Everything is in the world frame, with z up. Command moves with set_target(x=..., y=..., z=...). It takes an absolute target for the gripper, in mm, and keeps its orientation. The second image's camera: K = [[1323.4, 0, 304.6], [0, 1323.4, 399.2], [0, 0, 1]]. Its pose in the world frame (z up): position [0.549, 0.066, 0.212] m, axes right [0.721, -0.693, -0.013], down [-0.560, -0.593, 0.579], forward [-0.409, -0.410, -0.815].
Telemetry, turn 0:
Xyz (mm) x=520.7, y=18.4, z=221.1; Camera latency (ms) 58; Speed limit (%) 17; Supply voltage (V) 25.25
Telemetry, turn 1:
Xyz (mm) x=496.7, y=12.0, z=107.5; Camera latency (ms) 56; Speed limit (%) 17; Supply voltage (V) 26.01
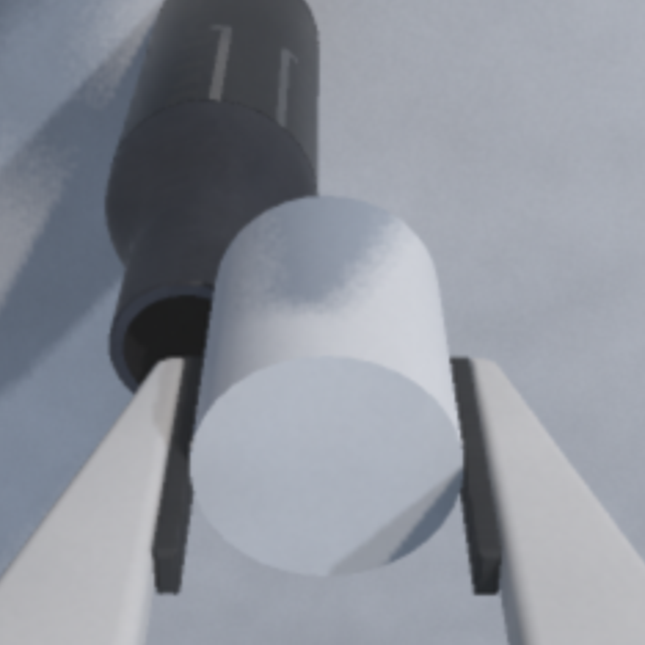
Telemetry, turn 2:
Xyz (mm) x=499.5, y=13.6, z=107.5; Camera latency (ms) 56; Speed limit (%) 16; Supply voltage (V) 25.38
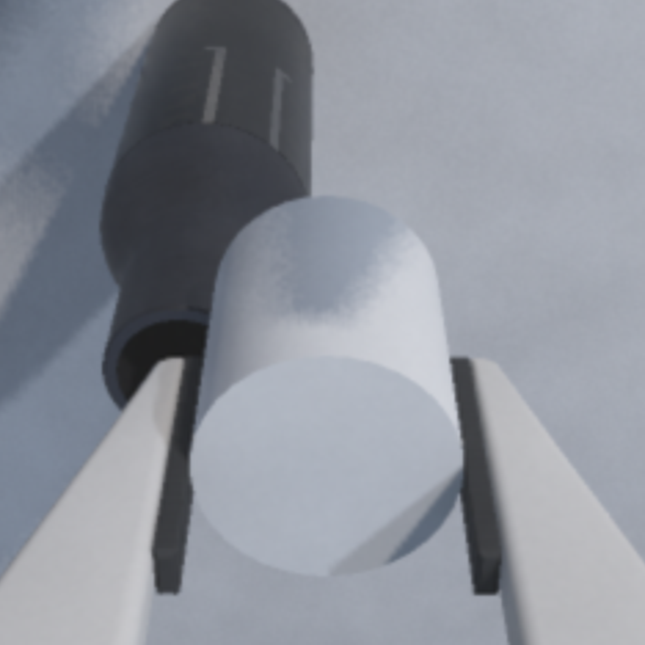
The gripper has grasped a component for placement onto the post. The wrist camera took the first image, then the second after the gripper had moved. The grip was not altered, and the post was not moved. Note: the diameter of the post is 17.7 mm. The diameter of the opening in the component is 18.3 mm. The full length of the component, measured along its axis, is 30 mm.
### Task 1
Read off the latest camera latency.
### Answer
56 ms
